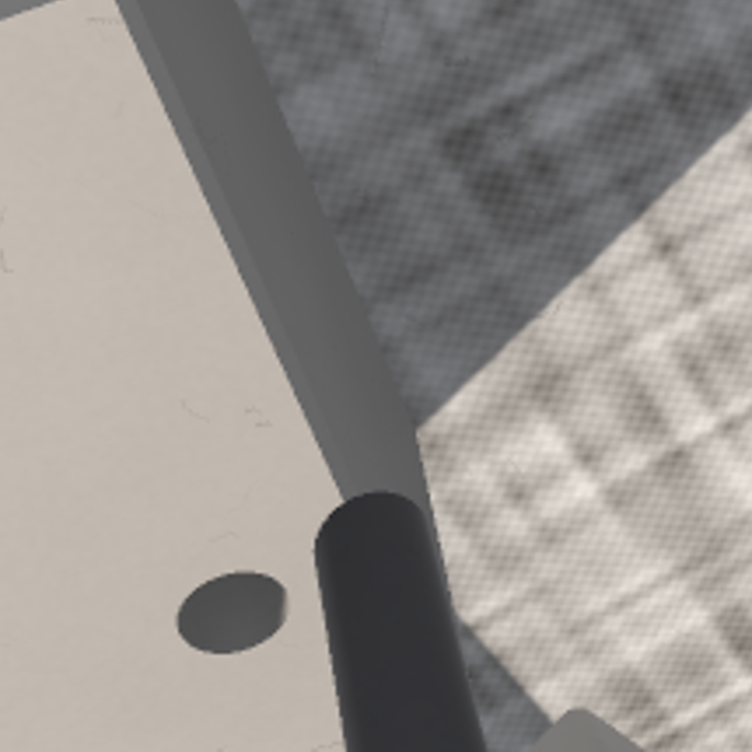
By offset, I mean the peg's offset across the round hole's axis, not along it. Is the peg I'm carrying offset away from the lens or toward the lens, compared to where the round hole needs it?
It's offset toward the lens.
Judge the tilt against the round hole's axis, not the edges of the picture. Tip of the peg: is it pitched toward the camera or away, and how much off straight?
Away, 12°
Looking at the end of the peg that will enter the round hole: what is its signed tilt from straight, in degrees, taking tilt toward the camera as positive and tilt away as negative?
-12°
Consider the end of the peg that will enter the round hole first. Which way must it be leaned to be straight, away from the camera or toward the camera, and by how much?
Toward the camera, 12°
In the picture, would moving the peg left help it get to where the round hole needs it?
Yes
